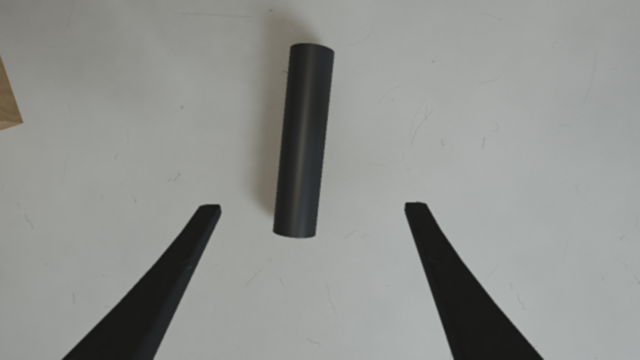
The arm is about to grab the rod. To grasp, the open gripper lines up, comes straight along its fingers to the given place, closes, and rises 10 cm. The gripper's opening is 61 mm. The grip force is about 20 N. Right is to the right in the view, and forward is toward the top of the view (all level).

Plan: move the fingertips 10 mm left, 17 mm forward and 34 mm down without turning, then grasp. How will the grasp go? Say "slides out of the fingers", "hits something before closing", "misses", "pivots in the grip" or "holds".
holds

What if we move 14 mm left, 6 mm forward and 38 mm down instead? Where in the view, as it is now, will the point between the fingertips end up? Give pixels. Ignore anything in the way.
(284, 182)

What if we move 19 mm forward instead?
(311, 149)
